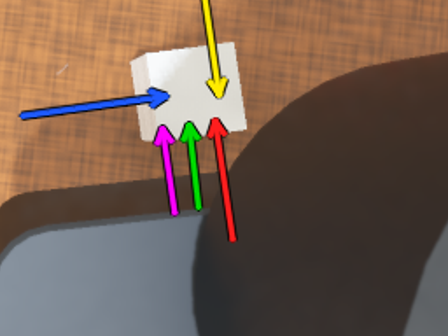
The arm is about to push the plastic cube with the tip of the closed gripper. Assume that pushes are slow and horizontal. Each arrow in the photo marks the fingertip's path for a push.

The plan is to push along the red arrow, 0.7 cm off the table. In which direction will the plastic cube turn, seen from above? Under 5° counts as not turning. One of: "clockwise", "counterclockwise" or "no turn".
counterclockwise
